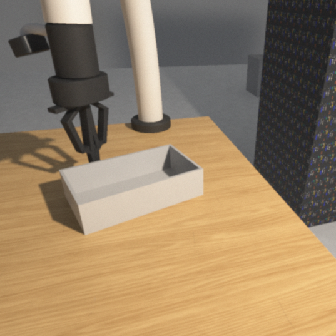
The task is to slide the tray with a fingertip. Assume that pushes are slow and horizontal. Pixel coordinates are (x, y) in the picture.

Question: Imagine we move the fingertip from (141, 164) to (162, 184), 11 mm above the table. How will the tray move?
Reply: It slides, and turns clockwise by about 30° (seen from above).
